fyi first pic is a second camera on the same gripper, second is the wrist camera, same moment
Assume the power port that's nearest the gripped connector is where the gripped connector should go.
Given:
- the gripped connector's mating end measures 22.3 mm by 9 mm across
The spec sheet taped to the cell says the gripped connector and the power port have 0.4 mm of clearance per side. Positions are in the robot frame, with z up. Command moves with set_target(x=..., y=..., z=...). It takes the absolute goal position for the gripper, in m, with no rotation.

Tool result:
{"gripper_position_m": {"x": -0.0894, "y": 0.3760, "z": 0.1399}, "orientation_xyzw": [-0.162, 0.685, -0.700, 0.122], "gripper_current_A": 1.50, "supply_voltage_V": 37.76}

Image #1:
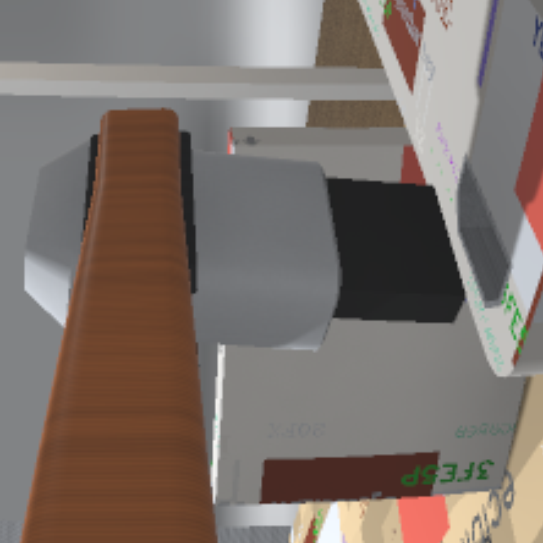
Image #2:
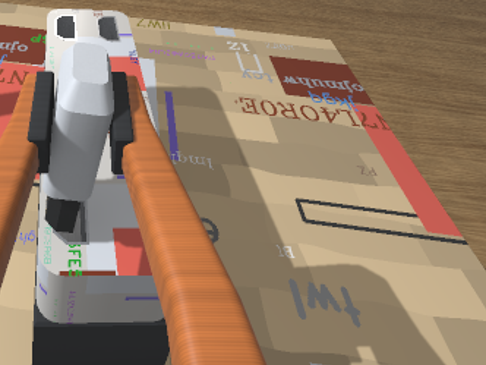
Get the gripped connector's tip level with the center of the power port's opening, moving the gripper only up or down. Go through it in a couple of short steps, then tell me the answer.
Now at {"x": -0.0894, "y": 0.3760, "z": 0.1399}
Move by {"x": 0.0000, "y": 0.0000, "z": -0.0051}
x: -0.0894 + 0.0000 = -0.0894
y: 0.3760 + 0.0000 = 0.3760
z: 0.1399 - 0.0051 = 0.1348
Final answer: set_target(x=-0.0894, y=0.3760, z=0.1348)
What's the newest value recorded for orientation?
[-0.162, 0.685, -0.700, 0.122]
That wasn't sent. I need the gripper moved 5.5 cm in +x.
set_target(x=-0.0344, y=0.3760, z=0.1399)
